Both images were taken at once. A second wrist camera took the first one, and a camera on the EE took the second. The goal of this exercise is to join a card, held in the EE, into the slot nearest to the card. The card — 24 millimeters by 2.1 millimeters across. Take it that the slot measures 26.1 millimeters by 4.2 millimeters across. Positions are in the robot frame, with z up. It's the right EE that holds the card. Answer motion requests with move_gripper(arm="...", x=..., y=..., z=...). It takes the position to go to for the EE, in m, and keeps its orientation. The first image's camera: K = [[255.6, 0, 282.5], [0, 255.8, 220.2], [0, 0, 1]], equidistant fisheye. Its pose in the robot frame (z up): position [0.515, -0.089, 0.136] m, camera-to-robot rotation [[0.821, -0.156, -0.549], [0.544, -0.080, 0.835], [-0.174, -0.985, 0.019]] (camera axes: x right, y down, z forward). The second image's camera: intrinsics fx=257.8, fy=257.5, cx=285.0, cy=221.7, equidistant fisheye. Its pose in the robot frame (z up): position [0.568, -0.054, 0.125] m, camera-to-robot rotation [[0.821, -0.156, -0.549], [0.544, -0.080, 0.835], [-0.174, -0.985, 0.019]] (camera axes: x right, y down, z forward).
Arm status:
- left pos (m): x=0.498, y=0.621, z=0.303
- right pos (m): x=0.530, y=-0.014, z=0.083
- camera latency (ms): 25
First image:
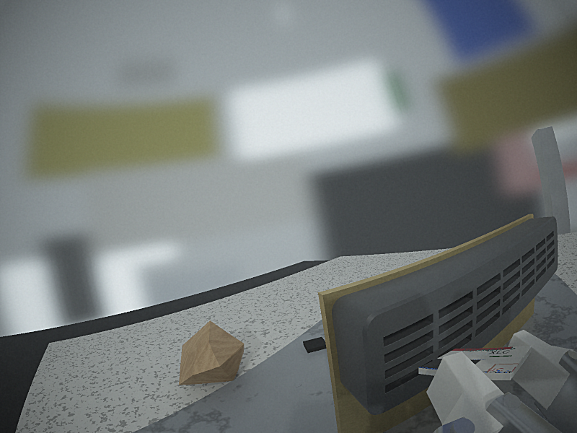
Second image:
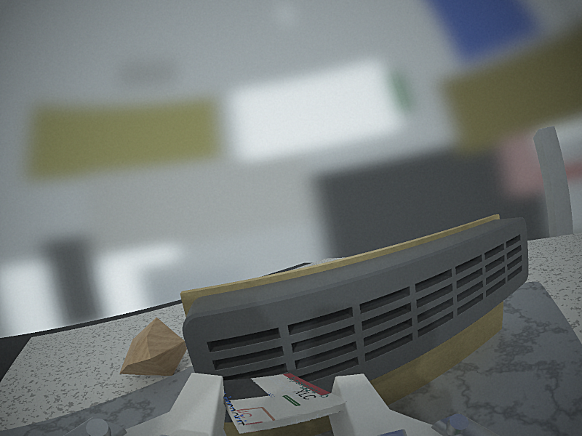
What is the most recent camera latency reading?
25 ms

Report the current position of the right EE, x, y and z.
x=0.530, y=-0.014, z=0.083

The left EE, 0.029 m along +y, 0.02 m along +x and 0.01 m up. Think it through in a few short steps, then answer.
Now at x=0.498, y=0.621, z=0.303
Move by x=0.020, y=0.029, z=0.010
x: 0.498 + 0.020 = 0.518
y: 0.621 + 0.029 = 0.650
z: 0.303 + 0.010 = 0.313
Answer: move_gripper(arm="left", x=0.518, y=0.650, z=0.313)

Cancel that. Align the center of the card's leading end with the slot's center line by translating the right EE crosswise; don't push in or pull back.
move_gripper(arm="right", x=0.530, y=-0.014, z=0.083)
